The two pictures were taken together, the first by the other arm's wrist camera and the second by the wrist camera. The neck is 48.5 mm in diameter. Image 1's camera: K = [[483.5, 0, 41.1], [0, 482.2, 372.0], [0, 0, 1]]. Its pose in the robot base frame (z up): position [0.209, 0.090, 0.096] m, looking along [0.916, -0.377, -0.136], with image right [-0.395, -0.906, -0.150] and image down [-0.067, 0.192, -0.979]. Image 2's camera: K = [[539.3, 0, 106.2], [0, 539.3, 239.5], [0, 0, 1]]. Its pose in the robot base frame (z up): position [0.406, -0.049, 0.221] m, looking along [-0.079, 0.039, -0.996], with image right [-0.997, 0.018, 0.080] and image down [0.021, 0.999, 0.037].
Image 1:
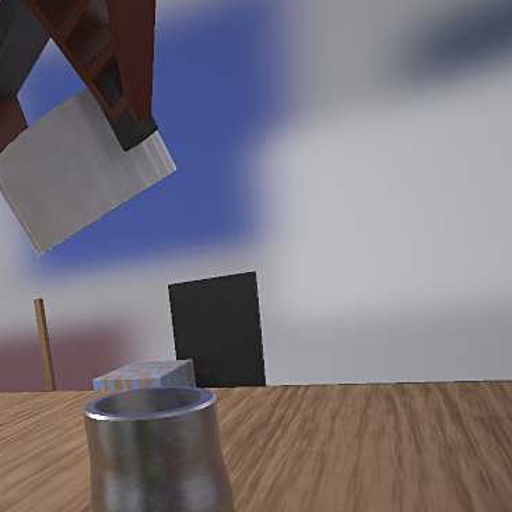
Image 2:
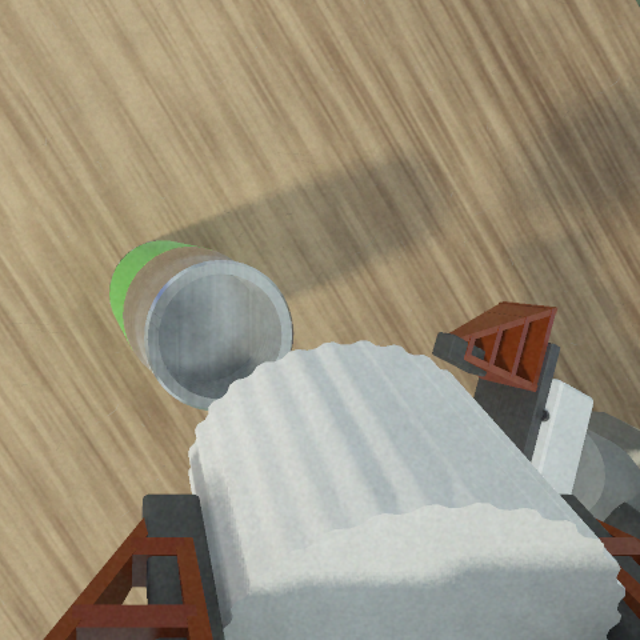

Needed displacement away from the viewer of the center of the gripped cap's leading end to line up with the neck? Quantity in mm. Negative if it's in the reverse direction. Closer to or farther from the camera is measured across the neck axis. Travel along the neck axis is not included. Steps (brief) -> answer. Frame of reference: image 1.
Image 1: leading end at (104, 214), neck at (147, 400)
Image 2: leading end at (328, 456), neck at (220, 336)
Let g be the gap along the axis, d the offset away from image 1's camera, and s the offset to the right in image 1
s ≈ -6.5 mm
In image 1 it looks 64.8 mm out along the axis: 0.98 g + 0.22 d = 64.8
In image 2 it looks 29.1 mm out along the axis: 0.35 g - 0.93 d - 0.07 s = 29.1
Solving: g = 67.3 mm, d = -5.5 mm
Final answer: 5.5
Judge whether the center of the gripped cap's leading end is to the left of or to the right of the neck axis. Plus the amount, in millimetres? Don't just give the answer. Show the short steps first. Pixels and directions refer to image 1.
Leading end at (104, 214), neck at (147, 400)
Gap along the axis ≈ 67.7 mm
Pushed straight on, it lands at (129, 405)
Its miss has a component of 18.1 px to the left
Scale that way ≈ 2.77 px/mm
Offset = 18.1 / 2.77 = 6.5 mm
Final answer: 6.5 mm left
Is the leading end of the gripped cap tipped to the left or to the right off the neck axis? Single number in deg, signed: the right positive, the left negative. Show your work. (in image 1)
Leading end at (104, 214)
30 mm back along its center line: (60, 134)
If it were straight, that would be at (93, 123)
The difference has a component of 33.5 px to the left
At about 3.03 px/mm, that's 33.5 / 3.03 = 11.1 mm
Its back end leans asin(11.1 / 30) = 22° that way, so its leading end points to the right
Final answer: 22
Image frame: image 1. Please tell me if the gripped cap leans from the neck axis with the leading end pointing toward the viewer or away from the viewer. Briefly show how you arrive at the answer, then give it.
If it were straight, the gripped cap would be seen about 99° from end-on
It's seen about 90° from end-on
Its back end leans 99 - 90 = 9° toward the viewer, so its leading end points away from the viewer
Final answer: away
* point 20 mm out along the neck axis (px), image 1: (140, 347)
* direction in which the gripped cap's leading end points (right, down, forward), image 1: [0.52, 0.83, 0.20]
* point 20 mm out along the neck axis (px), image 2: (241, 352)
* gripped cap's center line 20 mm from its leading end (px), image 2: (375, 556)
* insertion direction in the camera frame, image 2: [-0.08, -0.04, 1.00]
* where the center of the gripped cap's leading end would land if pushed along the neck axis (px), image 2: (223, 363)
